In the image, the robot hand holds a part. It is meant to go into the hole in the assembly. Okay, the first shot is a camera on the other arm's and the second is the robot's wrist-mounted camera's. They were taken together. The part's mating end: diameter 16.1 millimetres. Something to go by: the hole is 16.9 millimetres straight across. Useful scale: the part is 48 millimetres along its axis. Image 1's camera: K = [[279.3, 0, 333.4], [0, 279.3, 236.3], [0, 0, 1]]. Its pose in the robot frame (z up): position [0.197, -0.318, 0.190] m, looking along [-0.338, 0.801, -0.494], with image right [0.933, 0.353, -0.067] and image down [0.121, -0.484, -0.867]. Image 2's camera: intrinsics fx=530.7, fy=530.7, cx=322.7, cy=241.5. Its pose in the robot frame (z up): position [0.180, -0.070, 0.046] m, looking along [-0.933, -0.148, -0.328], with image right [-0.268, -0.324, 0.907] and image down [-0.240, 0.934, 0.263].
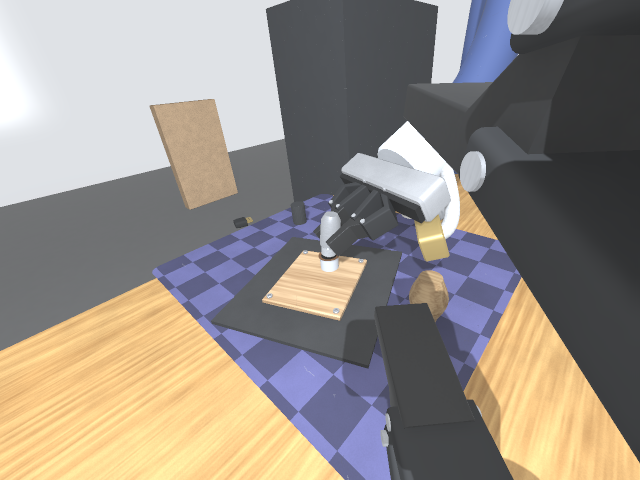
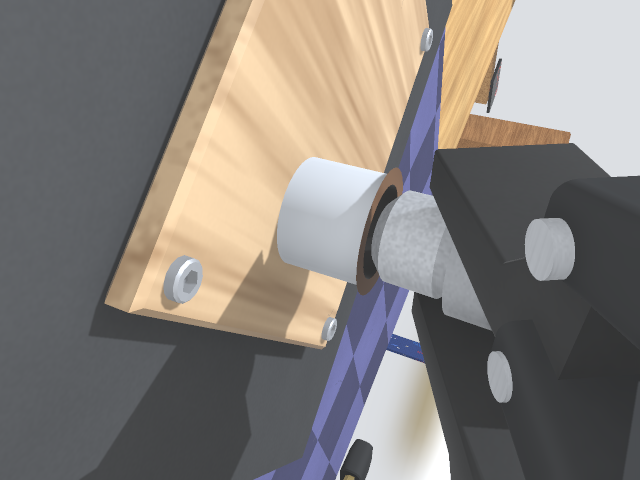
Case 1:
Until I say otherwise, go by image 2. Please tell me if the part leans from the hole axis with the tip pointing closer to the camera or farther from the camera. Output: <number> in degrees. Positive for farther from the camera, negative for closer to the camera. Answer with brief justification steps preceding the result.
If it were straight, the part would be seen about 77° from end-on
It's seen about 69° from end-on
Its back end leans 77 - 69 = 8° closer to the camera, so its tip points farther from the camera
Answer: 8
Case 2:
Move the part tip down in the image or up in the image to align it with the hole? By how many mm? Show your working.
Tip at (386, 233), hole at (381, 232)
Gap along the axis ≈ 0.9 mm
Pushed straight in, it lands at (381, 231)
Its miss has a component of 0.6 px up in the image
Scale that way ≈ 5.79 px/mm
Offset = 0.6 / 5.79 = 0.1 mm
Answer: down, 0.1 mm
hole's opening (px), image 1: (328, 255)
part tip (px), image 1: (328, 254)
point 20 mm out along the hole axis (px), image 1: (327, 239)
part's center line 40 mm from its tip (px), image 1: (330, 221)
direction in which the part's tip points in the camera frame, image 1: [-0.07, 0.86, 0.50]
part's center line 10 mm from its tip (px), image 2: (441, 248)
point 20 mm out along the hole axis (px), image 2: (498, 264)
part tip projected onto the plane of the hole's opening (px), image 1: (328, 255)
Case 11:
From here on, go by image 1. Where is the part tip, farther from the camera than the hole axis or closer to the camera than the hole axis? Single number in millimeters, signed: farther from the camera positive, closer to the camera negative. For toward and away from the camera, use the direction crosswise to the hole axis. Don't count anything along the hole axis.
-0.1
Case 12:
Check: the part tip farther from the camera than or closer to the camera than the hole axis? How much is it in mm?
closer, 0.1 mm
